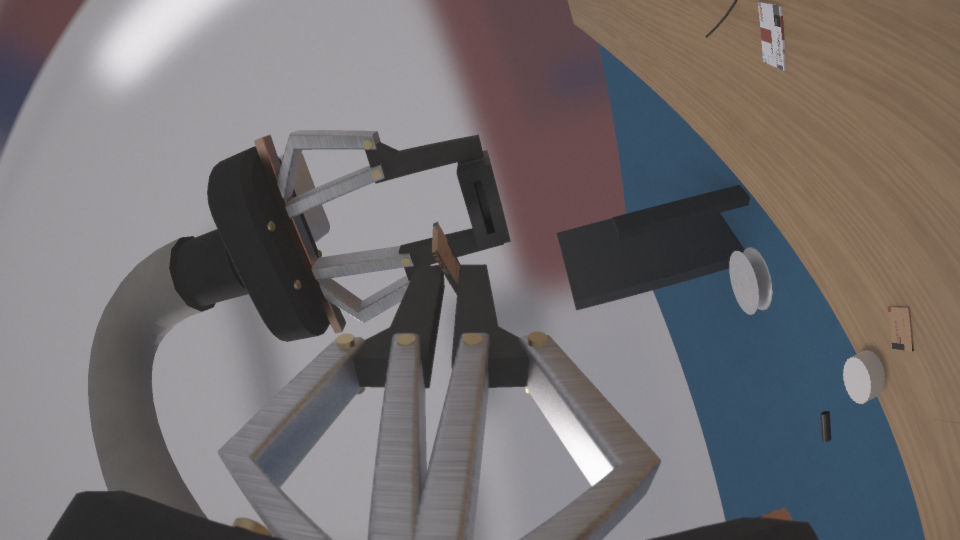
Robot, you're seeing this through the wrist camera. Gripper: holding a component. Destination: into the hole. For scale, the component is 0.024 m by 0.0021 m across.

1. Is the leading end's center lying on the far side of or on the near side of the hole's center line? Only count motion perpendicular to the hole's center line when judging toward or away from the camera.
Far side

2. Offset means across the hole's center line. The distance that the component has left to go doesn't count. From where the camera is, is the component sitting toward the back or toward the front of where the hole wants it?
back

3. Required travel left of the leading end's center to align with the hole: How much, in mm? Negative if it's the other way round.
-15

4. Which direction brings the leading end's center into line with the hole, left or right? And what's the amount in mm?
Right, 15 mm

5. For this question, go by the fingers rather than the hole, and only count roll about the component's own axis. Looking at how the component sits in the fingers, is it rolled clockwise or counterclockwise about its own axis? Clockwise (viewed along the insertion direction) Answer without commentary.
Counterclockwise

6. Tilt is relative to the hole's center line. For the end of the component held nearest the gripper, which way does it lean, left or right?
right

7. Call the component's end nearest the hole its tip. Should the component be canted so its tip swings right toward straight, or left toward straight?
Right

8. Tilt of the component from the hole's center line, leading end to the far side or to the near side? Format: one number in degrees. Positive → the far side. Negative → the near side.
3.8

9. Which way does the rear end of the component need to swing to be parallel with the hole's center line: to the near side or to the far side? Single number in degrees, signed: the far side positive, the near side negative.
3.8

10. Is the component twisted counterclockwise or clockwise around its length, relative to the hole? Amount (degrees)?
Counterclockwise, 9.8 deg

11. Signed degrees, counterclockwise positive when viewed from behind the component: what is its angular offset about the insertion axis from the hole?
+9.8

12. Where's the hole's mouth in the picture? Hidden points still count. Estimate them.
(484, 208)

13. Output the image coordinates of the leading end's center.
(448, 247)

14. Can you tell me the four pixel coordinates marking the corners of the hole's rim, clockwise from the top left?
(473, 182), (480, 180), (495, 233), (488, 235)

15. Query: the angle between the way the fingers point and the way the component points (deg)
5.0 deg

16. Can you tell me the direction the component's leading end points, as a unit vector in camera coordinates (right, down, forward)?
[-0.10, -0.41, 0.91]

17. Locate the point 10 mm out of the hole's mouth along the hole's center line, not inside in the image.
(485, 216)

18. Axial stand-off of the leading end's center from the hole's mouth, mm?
15 mm

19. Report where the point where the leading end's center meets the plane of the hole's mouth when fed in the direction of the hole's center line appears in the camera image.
(450, 233)
